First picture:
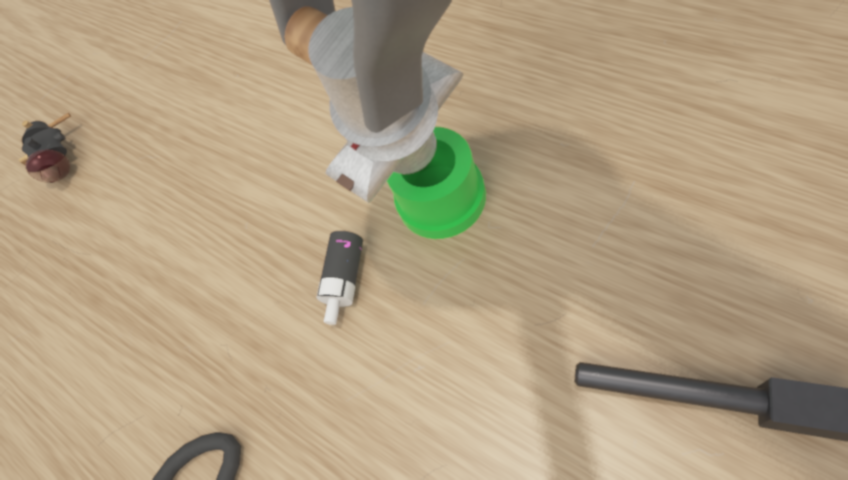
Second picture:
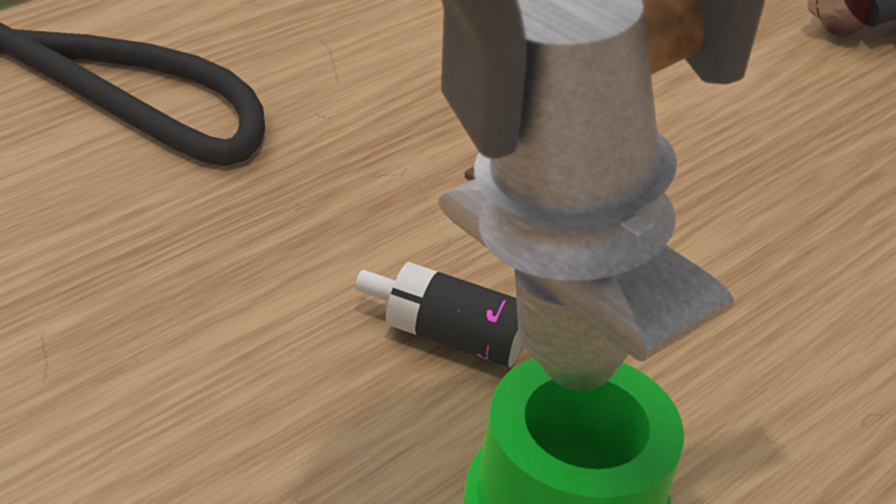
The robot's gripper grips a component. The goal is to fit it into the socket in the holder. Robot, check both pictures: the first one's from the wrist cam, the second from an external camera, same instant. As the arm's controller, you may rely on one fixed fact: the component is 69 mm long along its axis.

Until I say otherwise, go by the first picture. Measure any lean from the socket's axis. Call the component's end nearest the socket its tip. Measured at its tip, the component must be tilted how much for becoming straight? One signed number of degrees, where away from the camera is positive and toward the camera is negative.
-10°
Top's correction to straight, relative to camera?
10° away from the camera.
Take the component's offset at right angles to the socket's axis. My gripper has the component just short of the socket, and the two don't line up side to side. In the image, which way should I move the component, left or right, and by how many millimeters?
Right, 4.0 mm
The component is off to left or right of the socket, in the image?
Left
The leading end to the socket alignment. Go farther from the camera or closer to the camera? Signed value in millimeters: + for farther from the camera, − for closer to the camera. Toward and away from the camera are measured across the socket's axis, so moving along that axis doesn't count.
2.1
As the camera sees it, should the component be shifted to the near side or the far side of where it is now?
the far side
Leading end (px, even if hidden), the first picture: (413, 156)
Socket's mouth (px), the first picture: (427, 162)
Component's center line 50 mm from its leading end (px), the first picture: (370, 83)
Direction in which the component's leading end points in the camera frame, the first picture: [0.22, 0.27, 0.94]
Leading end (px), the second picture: (580, 365)
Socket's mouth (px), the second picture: (587, 420)
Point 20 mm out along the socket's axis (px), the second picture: (607, 338)
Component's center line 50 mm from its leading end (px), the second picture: (573, 120)
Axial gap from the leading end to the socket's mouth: 9.5 mm
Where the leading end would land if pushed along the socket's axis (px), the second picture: (572, 403)
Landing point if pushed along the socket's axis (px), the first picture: (419, 170)
